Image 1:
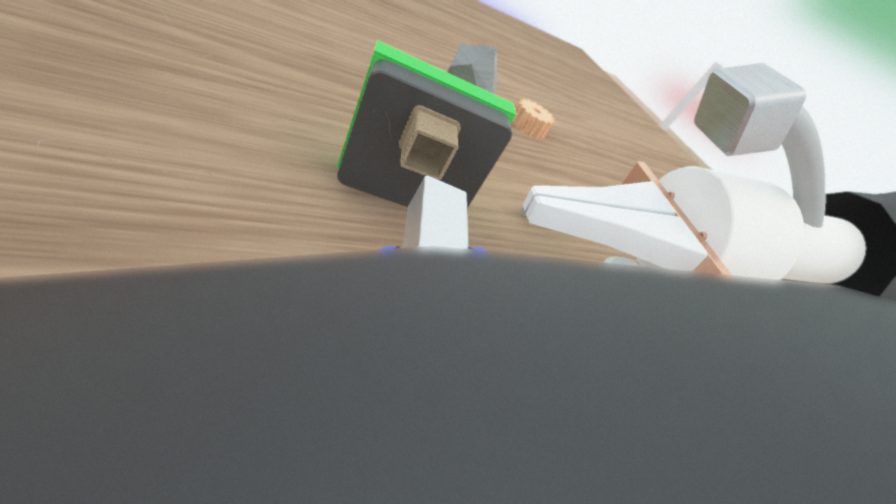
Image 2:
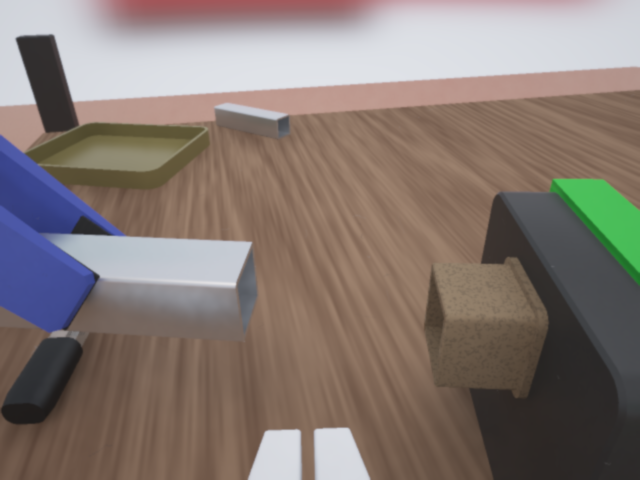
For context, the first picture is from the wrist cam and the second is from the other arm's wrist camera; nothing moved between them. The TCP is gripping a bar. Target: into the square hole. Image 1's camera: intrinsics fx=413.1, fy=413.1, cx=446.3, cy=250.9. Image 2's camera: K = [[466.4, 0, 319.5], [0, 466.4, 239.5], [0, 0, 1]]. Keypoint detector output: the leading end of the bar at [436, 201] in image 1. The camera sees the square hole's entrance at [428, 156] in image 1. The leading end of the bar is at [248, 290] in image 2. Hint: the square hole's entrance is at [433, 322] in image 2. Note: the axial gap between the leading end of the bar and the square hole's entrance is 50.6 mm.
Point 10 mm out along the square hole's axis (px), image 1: [428, 166]
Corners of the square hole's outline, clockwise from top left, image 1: [418, 133], [454, 147], [438, 177], [403, 164]
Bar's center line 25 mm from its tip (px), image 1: [434, 238]
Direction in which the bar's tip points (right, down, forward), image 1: [0.01, -0.69, 0.73]
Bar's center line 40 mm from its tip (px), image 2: [107, 283]
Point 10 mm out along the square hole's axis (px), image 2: [396, 321]
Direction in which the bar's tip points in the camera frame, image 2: [1.00, 0.04, -0.09]
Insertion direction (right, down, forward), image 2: [1.00, 0.02, -0.06]
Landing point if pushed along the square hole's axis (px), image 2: [437, 296]
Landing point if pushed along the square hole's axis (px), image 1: [437, 142]

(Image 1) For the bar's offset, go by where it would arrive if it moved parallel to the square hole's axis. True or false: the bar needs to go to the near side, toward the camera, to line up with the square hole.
False

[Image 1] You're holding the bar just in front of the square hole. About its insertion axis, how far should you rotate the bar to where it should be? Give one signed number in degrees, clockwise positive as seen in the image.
-2°

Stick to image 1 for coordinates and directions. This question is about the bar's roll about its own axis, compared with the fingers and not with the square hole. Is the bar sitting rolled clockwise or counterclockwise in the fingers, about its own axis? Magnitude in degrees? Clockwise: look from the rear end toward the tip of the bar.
Clockwise, 25 degrees

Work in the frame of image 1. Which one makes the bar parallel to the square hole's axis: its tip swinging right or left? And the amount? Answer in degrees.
Left, 1 degree

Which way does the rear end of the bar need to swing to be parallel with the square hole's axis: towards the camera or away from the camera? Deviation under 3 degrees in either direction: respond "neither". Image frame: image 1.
neither

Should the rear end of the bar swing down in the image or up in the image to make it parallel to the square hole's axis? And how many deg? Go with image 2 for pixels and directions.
Down, 1 degree
